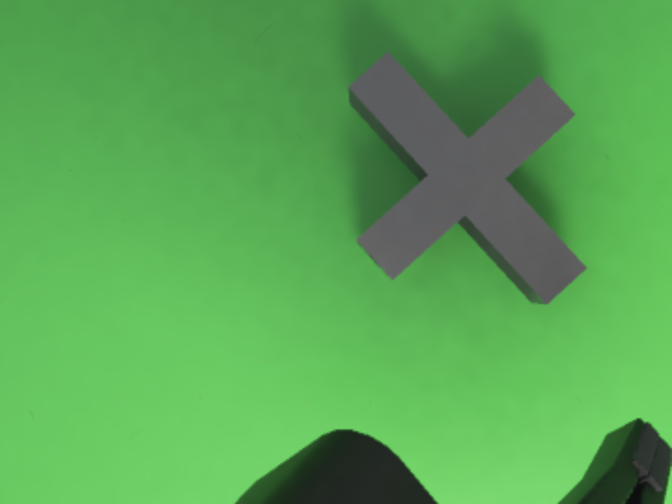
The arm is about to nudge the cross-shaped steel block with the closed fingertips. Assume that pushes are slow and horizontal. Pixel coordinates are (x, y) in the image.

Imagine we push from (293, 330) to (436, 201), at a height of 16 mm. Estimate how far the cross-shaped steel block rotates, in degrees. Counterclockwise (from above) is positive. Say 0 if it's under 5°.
0
